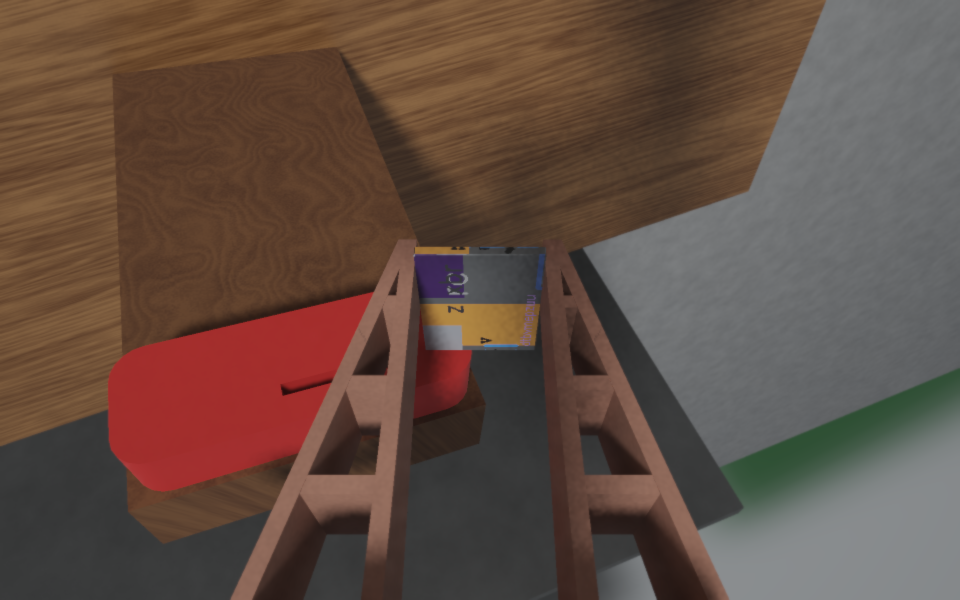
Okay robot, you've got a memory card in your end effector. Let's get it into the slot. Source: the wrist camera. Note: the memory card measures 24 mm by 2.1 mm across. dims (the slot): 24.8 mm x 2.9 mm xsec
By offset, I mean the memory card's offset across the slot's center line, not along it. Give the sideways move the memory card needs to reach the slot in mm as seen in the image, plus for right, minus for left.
-30 mm

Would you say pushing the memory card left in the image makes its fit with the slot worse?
No

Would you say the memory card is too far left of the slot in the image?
No

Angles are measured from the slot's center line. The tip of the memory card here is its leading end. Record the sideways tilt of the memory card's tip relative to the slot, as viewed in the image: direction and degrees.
Right, 4°

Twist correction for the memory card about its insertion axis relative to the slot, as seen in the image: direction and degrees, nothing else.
counterclockwise 20°

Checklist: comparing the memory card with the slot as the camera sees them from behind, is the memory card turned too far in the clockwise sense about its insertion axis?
Yes

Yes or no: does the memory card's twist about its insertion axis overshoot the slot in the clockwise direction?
Yes

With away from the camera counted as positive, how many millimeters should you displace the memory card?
-5 mm

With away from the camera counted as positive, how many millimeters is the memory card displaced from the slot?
5 mm
